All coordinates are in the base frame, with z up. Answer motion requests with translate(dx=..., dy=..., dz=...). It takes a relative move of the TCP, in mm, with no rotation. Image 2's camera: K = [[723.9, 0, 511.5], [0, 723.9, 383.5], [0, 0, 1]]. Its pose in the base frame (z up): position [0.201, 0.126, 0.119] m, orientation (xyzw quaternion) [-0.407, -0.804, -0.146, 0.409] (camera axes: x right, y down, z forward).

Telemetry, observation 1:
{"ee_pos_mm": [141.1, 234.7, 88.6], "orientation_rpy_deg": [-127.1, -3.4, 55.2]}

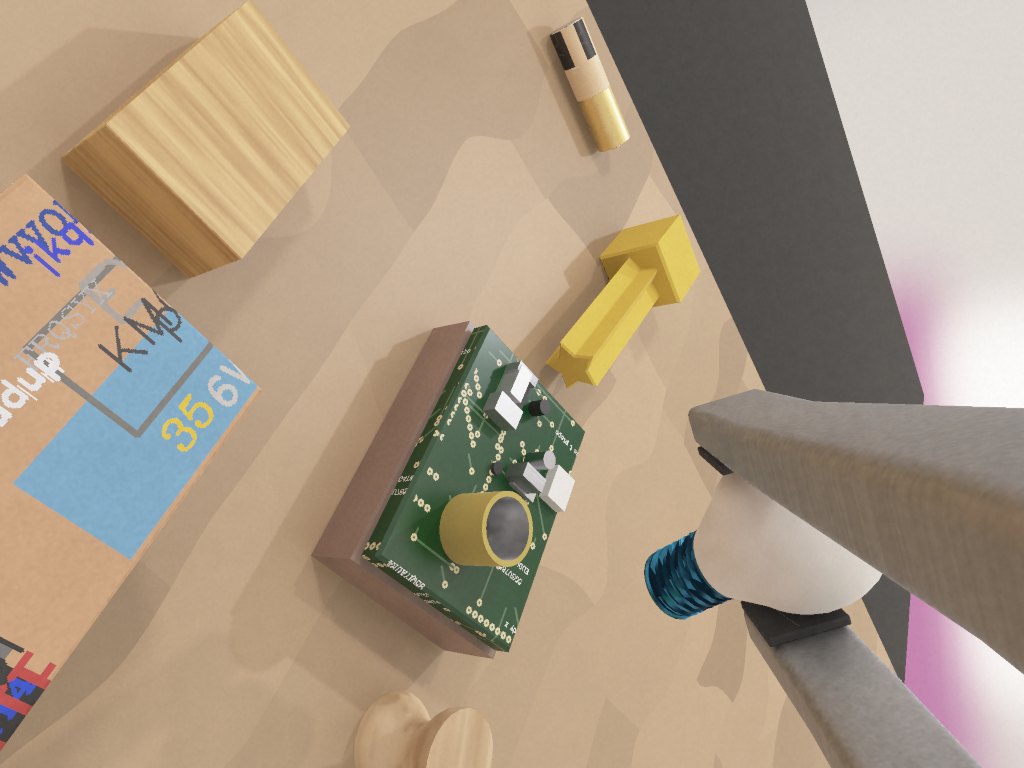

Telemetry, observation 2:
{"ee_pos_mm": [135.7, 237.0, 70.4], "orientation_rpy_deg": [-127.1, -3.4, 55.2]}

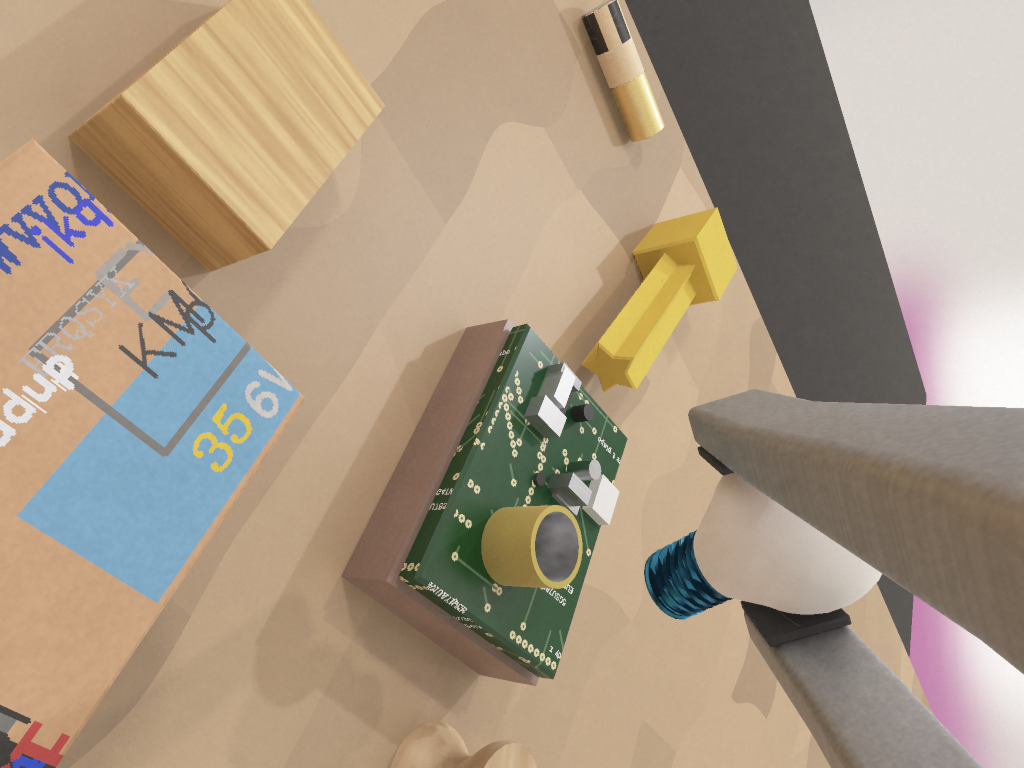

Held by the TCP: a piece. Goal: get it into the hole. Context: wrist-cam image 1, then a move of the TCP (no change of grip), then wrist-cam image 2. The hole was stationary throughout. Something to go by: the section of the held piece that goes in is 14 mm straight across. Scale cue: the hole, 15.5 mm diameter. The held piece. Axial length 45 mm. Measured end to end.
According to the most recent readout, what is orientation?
[-127.1, -3.4, 55.2]
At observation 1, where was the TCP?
[141.1, 234.7, 88.6]
